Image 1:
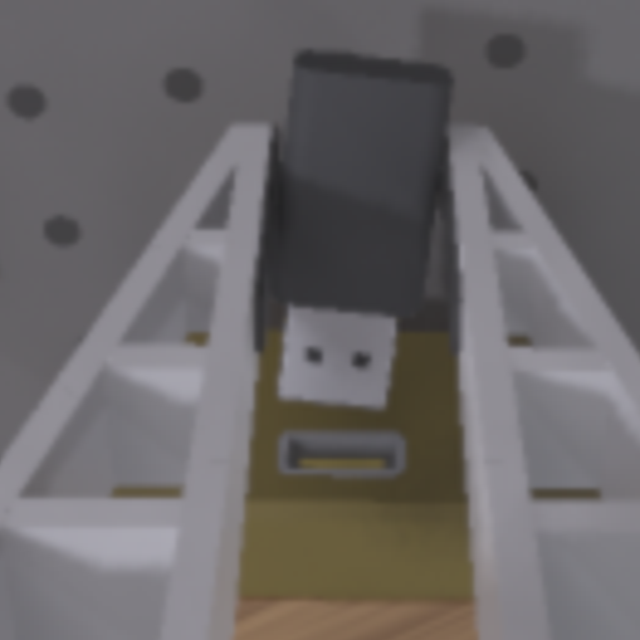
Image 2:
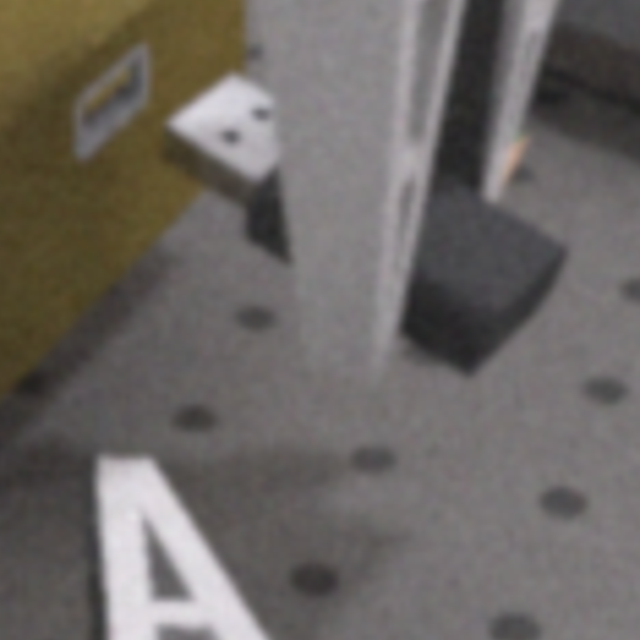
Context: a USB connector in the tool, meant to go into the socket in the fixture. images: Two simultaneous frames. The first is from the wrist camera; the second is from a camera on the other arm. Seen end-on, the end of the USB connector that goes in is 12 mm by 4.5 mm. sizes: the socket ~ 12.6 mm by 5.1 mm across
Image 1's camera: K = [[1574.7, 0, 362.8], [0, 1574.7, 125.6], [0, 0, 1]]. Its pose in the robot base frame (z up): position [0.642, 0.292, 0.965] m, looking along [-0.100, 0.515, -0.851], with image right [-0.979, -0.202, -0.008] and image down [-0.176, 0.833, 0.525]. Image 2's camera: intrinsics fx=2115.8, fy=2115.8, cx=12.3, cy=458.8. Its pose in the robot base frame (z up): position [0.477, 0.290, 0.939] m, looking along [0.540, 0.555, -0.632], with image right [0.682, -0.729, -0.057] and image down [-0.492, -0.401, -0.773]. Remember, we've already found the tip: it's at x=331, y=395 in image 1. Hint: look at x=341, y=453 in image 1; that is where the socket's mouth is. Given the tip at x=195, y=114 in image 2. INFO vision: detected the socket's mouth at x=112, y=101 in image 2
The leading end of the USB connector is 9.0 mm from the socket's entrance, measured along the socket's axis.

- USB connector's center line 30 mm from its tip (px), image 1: x=364, y=142
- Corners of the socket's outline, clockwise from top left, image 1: x=288, y=437, x=396, y=438, x=396, y=469, x=285, y=468
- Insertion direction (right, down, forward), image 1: [-0.01, 0.85, 0.52]
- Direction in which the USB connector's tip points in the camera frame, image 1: [-0.12, 0.95, 0.29]
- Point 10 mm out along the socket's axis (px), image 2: x=199, y=123
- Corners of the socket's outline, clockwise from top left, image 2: x=80, y=107, x=142, y=52, x=143, y=95, x=82, y=151
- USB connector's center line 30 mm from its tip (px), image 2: x=444, y=267
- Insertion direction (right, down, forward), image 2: [-0.85, -0.30, 0.44]
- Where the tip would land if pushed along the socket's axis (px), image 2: x=117, y=95
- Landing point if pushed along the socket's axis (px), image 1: x=332, y=454
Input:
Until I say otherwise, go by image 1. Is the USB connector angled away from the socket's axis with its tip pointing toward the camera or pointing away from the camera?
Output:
Toward
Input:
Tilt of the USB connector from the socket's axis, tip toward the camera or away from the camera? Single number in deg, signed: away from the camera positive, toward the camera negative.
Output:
-14
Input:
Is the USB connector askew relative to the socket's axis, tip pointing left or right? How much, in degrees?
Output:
Left, 7 degrees
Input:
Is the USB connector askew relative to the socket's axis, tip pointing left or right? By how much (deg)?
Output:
Left, 7 degrees
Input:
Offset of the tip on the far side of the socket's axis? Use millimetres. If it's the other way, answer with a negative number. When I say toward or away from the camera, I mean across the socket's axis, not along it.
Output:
0
